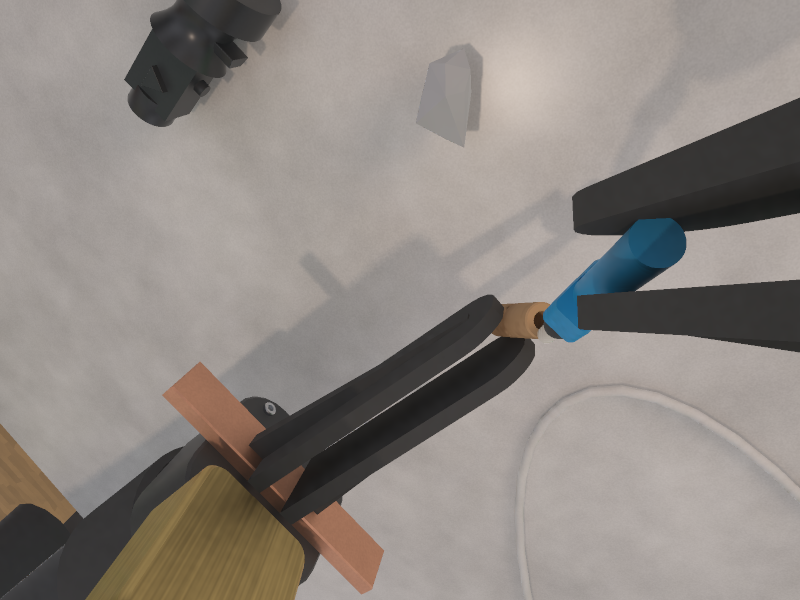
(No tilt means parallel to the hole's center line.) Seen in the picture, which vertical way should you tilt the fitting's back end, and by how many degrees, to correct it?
Down, 10.0°
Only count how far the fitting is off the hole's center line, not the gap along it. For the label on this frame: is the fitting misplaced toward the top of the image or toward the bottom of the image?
Bottom
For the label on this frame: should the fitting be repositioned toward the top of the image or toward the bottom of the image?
Top
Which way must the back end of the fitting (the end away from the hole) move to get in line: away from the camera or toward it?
Away from the camera
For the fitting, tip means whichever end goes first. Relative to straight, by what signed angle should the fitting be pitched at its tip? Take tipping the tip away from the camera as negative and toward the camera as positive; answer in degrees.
+19.7°
